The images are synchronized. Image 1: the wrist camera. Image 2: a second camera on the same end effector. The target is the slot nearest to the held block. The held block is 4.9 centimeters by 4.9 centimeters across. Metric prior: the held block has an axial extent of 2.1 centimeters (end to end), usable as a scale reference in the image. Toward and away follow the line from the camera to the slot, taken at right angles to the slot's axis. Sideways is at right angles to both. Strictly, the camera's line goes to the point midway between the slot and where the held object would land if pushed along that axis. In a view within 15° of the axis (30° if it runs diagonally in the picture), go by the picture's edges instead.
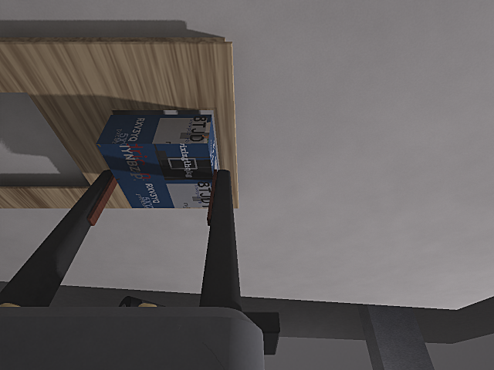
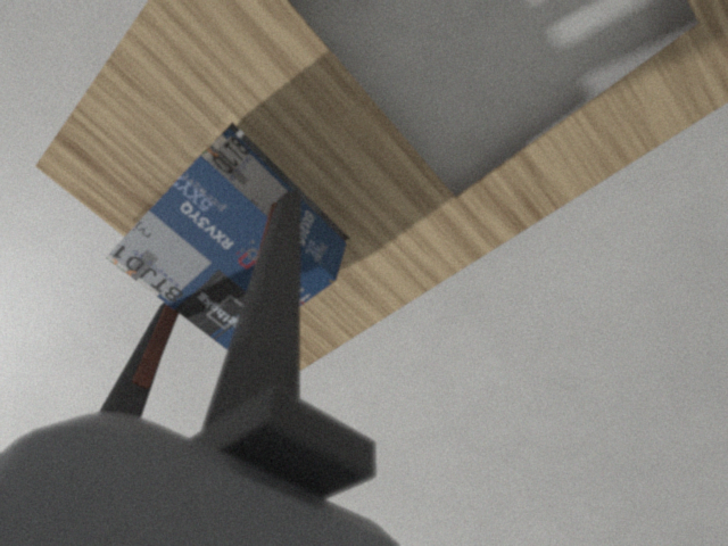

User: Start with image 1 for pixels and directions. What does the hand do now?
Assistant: It's lined up and straight, so push it straight in.
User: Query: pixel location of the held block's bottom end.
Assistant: (171, 151)
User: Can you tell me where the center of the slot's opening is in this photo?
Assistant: (172, 148)
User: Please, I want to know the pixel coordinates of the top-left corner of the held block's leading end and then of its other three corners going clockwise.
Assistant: (110, 114), (211, 114), (219, 179), (140, 180)
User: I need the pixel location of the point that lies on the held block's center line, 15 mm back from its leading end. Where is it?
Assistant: (167, 171)
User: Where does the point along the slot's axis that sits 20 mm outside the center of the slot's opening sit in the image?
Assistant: (165, 175)
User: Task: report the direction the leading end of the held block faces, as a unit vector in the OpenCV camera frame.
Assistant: [-0.01, -0.77, 0.64]
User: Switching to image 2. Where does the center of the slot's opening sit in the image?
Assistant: (243, 230)
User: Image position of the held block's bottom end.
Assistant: (242, 233)
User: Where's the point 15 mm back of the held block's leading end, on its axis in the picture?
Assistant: (226, 257)
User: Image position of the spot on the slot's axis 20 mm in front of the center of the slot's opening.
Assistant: (223, 262)
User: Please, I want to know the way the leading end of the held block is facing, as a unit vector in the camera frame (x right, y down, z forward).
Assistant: [0.11, -0.57, 0.81]
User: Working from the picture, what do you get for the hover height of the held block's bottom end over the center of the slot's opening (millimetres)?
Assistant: 2.0
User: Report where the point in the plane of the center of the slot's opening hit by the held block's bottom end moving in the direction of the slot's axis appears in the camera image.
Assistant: (243, 230)
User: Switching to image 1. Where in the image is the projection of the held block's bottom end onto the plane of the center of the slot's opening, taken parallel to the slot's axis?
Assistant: (172, 148)
